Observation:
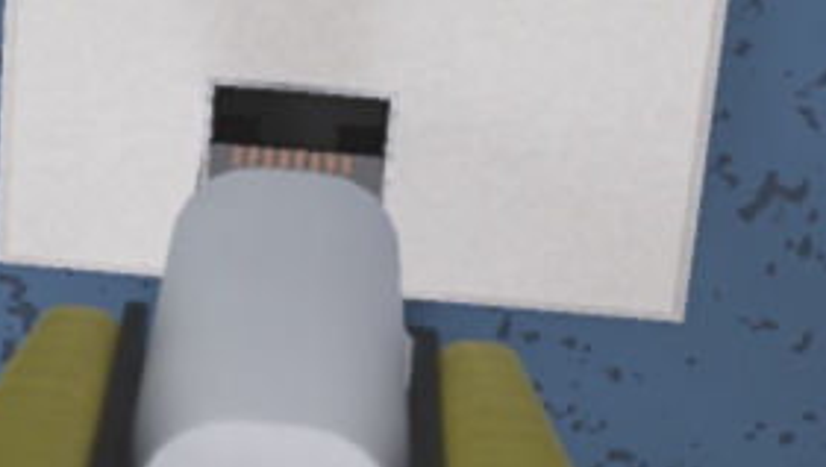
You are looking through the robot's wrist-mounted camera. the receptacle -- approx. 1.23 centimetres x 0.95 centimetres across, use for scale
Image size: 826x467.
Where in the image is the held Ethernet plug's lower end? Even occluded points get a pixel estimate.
[288, 196]

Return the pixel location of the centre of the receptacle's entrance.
[298, 140]

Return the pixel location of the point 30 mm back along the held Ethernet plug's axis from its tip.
[274, 388]

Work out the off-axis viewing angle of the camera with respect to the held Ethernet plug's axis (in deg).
20 degrees

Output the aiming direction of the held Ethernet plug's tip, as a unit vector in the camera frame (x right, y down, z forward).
[0.08, -0.29, 0.95]

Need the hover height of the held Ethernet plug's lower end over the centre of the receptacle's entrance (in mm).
11.3 mm

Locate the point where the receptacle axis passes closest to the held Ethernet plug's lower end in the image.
[293, 198]

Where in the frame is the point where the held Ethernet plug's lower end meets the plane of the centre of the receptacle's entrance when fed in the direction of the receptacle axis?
[293, 139]

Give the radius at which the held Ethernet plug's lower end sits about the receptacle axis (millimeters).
0.3 mm
